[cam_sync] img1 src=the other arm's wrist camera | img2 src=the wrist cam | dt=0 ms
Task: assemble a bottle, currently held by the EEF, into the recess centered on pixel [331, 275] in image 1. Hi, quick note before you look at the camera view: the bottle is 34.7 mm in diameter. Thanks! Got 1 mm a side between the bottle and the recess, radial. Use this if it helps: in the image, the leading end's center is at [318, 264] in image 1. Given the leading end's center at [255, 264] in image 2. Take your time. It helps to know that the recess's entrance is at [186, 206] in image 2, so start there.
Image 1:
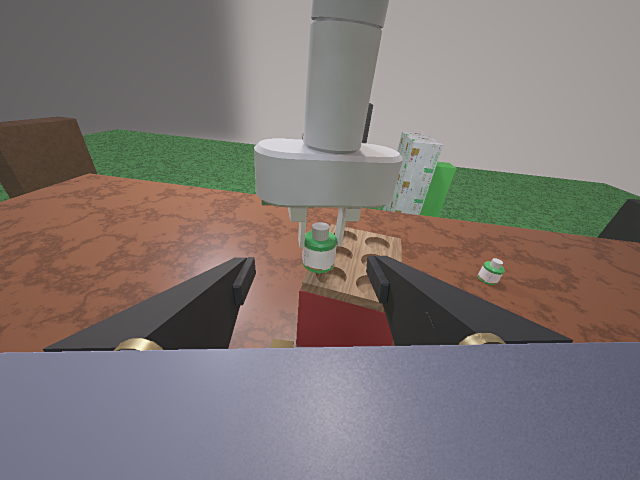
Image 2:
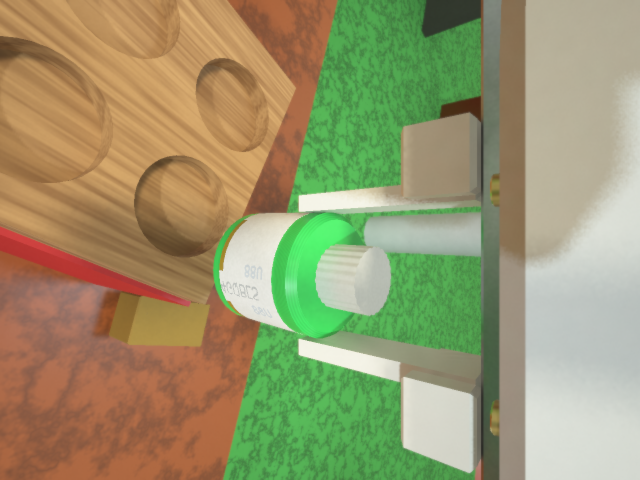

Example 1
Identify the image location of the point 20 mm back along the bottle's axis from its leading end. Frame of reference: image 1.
[319, 248]
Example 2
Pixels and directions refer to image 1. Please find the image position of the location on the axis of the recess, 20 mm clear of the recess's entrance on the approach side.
[333, 262]
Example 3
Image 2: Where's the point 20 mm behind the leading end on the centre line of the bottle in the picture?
[297, 270]
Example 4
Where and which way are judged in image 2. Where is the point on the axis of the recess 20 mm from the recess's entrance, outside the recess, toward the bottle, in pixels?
[220, 203]
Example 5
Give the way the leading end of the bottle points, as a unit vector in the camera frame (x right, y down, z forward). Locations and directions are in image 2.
[-0.76, -0.04, 0.65]
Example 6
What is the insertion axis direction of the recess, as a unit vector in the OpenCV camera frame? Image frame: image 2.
[-0.78, -0.01, 0.62]
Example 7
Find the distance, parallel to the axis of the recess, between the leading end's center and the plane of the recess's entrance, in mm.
25.7 mm
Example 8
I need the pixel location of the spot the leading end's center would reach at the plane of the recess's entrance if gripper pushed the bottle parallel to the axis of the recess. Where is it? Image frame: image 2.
[210, 261]
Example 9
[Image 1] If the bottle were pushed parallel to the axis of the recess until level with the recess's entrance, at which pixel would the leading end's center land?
[316, 282]
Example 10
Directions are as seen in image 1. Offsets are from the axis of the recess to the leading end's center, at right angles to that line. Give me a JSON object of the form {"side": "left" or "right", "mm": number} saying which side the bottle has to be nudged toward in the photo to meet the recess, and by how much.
{"side": "right", "mm": 16.2}
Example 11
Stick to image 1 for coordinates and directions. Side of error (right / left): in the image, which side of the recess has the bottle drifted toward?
Left
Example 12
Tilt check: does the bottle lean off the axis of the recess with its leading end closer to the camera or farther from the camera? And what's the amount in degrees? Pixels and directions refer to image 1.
2° closer
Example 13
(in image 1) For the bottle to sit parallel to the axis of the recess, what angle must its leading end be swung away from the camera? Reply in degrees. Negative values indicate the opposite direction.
2
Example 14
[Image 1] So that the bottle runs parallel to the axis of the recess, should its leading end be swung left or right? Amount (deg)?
2° left
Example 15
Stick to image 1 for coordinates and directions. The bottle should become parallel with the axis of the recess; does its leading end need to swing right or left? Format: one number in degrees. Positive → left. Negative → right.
2
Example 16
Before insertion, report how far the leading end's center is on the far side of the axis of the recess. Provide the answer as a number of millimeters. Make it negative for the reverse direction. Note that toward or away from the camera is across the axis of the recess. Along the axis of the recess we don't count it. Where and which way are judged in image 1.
-15.6
